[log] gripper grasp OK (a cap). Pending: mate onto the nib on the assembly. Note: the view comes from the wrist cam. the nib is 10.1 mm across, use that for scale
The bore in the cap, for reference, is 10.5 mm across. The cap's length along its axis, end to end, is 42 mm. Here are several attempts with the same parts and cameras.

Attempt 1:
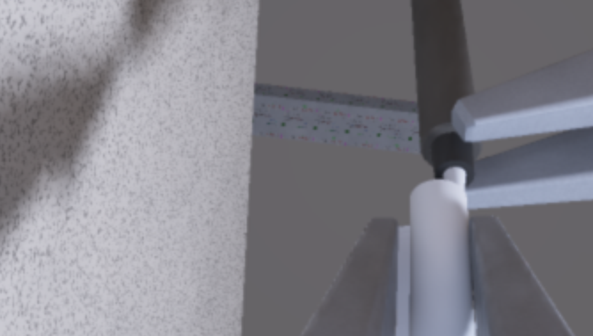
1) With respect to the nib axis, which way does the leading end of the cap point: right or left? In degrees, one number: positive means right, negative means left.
2.3
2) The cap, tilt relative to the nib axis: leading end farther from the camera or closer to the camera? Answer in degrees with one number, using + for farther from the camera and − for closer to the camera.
-3.1
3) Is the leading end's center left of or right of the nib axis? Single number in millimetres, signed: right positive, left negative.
-4
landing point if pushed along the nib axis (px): (438, 196)
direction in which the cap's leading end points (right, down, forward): [0.01, -0.68, 0.74]
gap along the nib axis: 1 mm

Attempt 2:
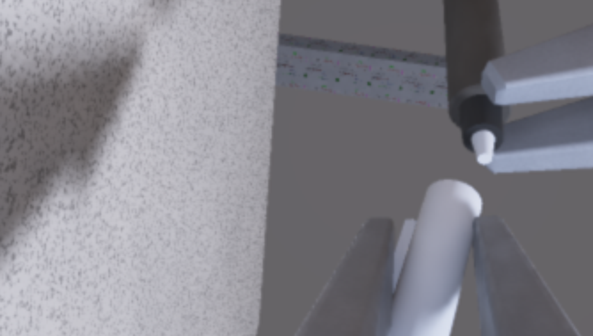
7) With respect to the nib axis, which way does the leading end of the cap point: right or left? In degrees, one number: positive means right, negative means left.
13.8
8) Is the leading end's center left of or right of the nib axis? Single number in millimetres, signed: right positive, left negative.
-7
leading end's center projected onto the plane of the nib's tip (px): (453, 186)
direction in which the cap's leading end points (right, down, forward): [0.25, -0.67, 0.70]
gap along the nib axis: 4 mm

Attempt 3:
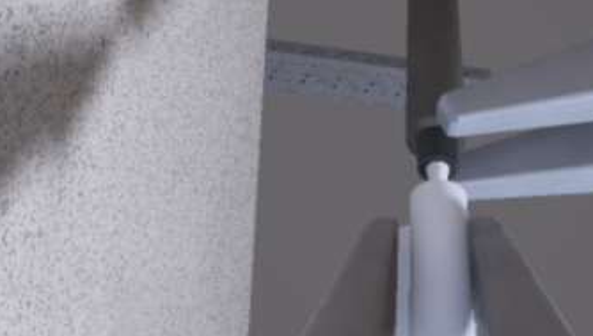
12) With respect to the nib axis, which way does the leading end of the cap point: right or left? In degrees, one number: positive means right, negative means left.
0.0
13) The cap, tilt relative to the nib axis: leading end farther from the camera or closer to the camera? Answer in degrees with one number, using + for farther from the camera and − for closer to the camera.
-0.1
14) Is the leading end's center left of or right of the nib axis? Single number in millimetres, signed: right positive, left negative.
0
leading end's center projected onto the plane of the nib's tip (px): (437, 189)
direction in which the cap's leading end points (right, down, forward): [0.01, -0.68, 0.74]
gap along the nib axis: 3 mm

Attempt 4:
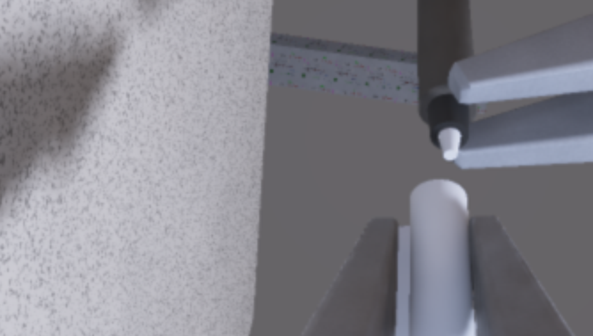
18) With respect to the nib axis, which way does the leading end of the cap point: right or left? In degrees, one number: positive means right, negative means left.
0.0
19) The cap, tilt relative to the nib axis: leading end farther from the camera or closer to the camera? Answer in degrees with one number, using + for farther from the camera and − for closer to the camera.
0.0
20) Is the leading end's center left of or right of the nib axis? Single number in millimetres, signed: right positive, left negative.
-3
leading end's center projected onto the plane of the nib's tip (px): (437, 163)
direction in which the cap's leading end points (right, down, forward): [0.01, -0.68, 0.74]
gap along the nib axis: 11 mm

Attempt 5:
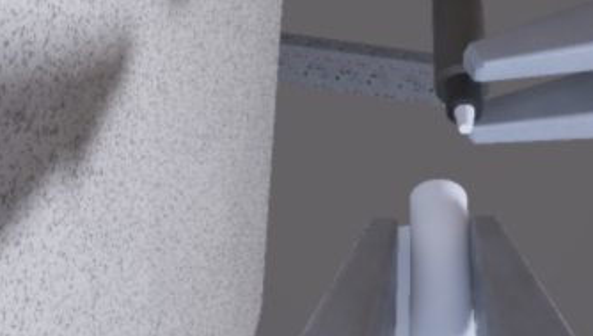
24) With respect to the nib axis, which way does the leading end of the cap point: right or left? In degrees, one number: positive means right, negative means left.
0.0
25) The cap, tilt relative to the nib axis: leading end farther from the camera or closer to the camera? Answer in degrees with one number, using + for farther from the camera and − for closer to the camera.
0.0
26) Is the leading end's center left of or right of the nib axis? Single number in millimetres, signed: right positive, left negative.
-7
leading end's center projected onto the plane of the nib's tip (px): (435, 120)
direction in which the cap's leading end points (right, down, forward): [0.01, -0.68, 0.74]
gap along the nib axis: 26 mm

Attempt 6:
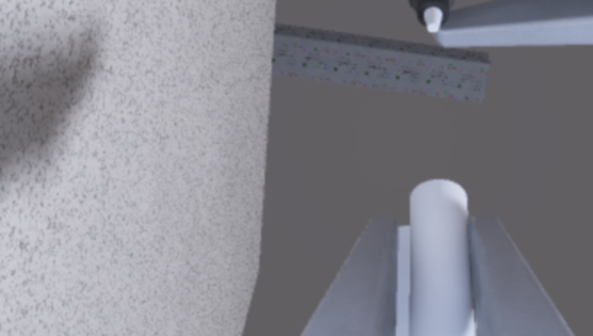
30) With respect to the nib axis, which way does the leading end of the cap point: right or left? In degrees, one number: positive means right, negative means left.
0.0
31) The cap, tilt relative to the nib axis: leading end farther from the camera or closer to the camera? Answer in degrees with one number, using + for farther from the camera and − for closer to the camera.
0.0
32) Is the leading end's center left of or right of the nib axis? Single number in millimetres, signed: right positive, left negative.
0
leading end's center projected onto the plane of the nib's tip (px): (433, 27)
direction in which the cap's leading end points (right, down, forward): [0.01, -0.68, 0.74]
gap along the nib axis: 65 mm

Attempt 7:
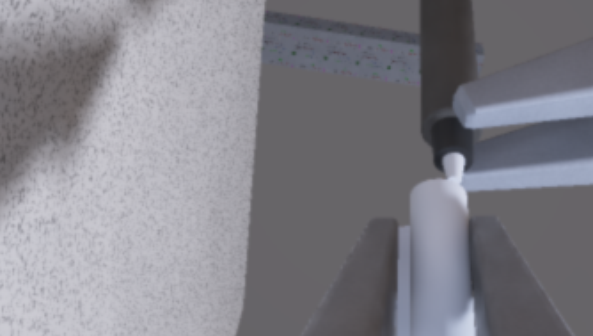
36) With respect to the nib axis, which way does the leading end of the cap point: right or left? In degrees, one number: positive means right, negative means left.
0.0
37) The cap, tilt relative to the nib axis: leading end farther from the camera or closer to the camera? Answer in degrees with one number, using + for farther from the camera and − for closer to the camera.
-1.9
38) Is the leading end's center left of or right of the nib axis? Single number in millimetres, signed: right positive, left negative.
-4
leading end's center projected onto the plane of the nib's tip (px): (437, 181)
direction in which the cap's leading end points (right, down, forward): [0.01, -0.72, 0.69]
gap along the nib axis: 4 mm
